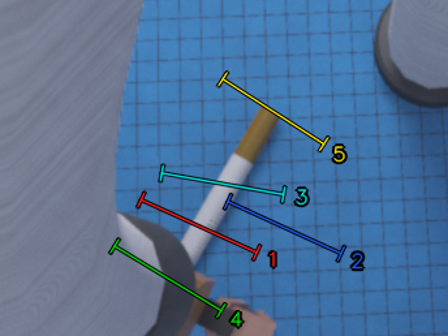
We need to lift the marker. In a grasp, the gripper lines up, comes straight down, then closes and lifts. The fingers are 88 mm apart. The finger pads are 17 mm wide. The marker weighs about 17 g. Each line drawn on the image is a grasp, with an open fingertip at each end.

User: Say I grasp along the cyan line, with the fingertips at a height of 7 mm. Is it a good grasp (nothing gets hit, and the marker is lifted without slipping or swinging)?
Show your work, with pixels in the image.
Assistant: Open fingertips: (161, 173) and (283, 194)
Way in: clear.
The fingers overlap it by 10 mm from their tips.
Width at the pads: 20 mm
Once gripped, the pads press on it head-on.
Weight: about 17 g
Center of mass: (221, 195), 9 mm horizontally from the middle of where it's gripped
The pads can hold that.
Answer: Yes.
